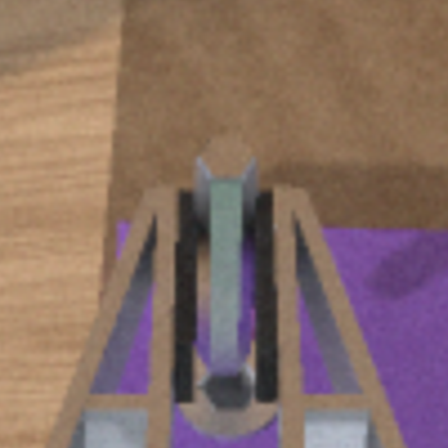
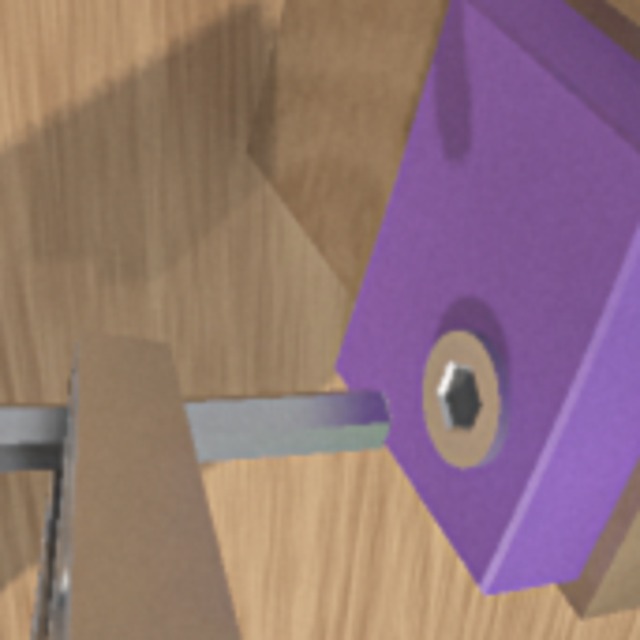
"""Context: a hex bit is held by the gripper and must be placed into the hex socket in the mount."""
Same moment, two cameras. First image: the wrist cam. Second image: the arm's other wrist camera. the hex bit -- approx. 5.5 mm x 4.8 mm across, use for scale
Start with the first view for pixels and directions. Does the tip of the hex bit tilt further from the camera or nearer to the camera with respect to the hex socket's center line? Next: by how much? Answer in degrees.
0 degrees
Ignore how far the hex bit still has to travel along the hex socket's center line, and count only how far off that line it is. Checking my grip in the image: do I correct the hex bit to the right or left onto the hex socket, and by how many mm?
Right, 1 mm
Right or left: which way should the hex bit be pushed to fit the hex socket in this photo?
It should be pushed to the right.
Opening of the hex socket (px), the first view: (229, 385)
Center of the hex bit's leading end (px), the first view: (223, 355)
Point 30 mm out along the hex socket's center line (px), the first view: (230, 242)
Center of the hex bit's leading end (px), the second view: (377, 418)
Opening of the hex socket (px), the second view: (459, 399)
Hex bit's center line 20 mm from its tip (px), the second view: (155, 431)
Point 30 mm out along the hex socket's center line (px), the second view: (136, 422)
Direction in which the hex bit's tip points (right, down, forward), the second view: [0.95, 0.04, 0.32]
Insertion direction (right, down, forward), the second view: [0.95, 0.03, 0.32]
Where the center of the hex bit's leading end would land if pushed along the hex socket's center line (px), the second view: (461, 410)
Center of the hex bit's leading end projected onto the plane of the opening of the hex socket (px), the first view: (223, 392)
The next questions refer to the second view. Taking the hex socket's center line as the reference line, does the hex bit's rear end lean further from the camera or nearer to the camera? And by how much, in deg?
0 degrees
